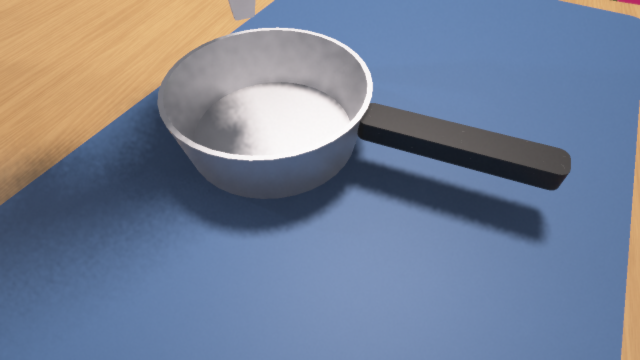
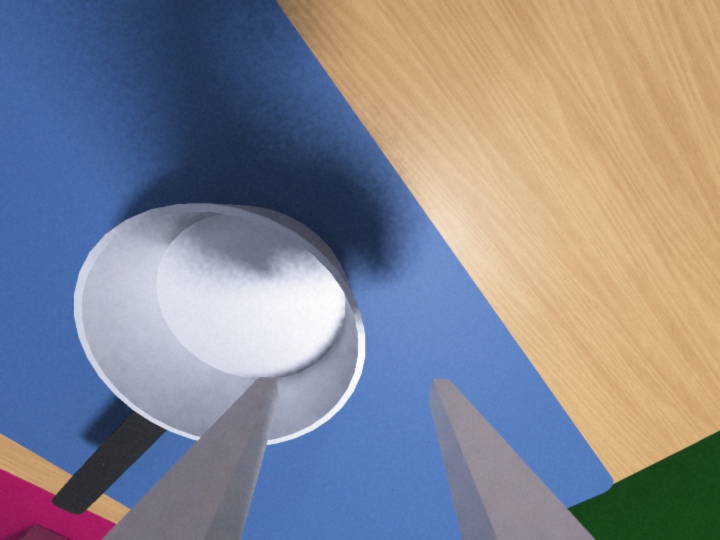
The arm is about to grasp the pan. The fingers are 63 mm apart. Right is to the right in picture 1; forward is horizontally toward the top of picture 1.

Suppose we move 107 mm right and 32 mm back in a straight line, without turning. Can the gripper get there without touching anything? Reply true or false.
true
